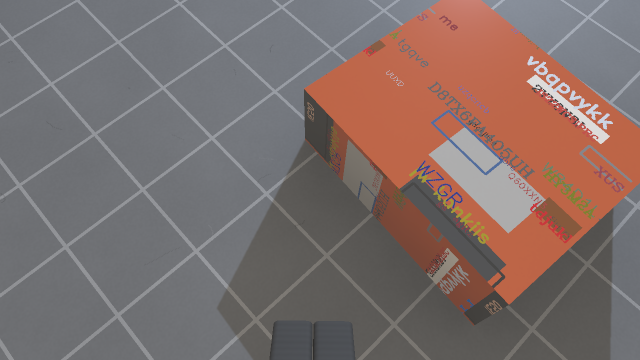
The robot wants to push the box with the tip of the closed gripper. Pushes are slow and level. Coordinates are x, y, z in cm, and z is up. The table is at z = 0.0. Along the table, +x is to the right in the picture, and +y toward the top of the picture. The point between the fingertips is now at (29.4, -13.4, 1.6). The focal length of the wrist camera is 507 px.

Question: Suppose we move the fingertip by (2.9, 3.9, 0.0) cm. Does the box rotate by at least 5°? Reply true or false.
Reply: false

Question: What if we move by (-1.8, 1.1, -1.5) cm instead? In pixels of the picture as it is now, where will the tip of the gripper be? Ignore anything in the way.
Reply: (243, 304)

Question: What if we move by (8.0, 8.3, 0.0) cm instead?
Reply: (582, 50)

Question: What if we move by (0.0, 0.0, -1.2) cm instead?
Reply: (310, 344)
